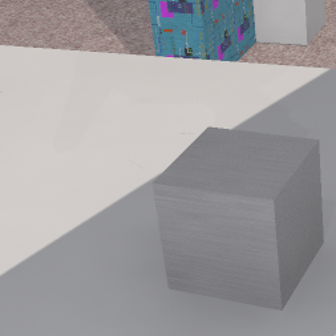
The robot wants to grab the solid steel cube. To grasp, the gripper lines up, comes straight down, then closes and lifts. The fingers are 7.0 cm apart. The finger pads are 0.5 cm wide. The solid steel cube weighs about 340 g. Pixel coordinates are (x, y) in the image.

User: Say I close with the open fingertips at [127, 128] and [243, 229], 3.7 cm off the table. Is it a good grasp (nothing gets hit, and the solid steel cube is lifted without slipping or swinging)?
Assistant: No
